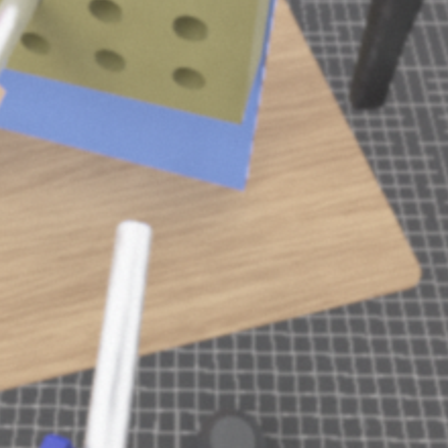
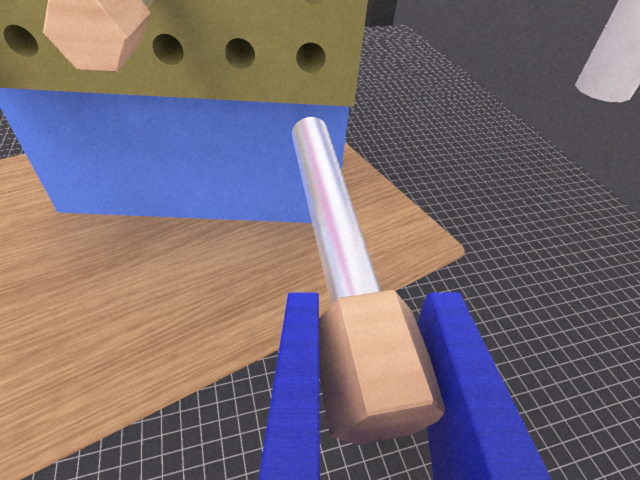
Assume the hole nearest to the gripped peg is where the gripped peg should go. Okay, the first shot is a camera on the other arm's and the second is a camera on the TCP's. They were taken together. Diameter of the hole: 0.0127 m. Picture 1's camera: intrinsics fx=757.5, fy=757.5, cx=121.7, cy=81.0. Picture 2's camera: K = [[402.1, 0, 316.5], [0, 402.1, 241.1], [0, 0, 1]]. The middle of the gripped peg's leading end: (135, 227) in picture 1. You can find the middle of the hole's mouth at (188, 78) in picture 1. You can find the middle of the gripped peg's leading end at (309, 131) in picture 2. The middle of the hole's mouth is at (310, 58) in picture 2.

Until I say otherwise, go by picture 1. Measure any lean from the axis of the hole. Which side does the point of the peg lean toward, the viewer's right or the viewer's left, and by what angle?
The viewer's left, 10.8°
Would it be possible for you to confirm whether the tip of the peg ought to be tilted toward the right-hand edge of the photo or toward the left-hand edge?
It ought to be tilted toward the right-hand edge.
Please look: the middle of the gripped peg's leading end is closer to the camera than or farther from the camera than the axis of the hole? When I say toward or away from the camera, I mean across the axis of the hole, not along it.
Closer
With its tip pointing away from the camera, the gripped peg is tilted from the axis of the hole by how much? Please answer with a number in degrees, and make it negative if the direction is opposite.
-1.6
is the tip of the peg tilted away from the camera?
no
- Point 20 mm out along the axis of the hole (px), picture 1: (173, 122)
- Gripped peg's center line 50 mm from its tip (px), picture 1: (112, 396)
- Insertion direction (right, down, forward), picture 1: [0.31, -0.76, 0.57]
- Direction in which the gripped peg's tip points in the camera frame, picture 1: [0.14, -0.82, 0.55]
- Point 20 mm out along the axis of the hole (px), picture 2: (310, 78)
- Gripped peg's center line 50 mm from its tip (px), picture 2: (344, 255)
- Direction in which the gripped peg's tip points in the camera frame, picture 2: [-0.18, -0.75, 0.63]
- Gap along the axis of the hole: 63 mm
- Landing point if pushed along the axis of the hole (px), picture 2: (311, 52)
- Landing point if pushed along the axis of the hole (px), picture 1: (188, 74)
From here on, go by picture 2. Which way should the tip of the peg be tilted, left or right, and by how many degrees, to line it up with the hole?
Right, 10.2 degrees
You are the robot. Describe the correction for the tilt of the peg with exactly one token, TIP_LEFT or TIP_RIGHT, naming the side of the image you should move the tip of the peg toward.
TIP_RIGHT
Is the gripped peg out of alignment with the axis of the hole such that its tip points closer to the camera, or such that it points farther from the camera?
Closer
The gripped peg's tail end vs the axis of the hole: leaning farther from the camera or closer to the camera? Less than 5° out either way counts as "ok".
ok
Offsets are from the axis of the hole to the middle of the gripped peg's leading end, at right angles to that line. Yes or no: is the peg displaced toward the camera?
Yes
